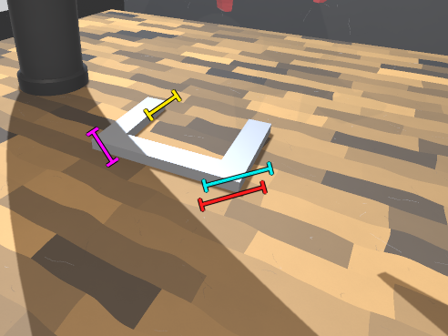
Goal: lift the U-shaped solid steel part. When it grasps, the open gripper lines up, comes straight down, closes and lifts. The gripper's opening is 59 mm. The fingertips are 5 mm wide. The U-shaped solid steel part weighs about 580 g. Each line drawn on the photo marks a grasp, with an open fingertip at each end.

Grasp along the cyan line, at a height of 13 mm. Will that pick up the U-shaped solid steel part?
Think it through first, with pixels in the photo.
Open fingertips: [205, 185] and [270, 168]
Way in: clear.
Between the pads: nothing. They close 3 mm short of it.
Answer: No
